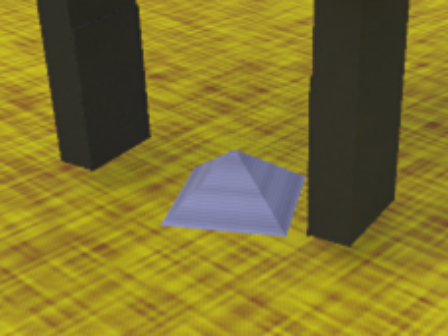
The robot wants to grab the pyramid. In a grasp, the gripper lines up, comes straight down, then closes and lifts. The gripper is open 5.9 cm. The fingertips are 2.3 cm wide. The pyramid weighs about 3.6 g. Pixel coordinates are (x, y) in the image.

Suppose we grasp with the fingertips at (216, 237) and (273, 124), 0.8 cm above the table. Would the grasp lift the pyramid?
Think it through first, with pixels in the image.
Way in: clear.
The fingers overlap it by 0.5 cm from their tips.
They meet a corner or a slope.
That's too steep for friction to hold.
Answer: No.
